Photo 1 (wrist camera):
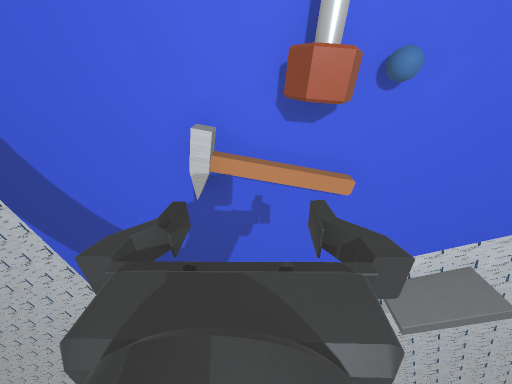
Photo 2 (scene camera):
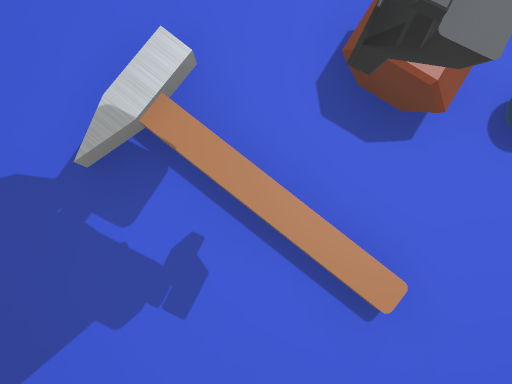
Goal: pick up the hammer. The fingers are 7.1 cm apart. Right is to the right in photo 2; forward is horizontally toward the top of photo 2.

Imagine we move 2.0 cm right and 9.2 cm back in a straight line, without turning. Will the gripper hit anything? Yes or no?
No
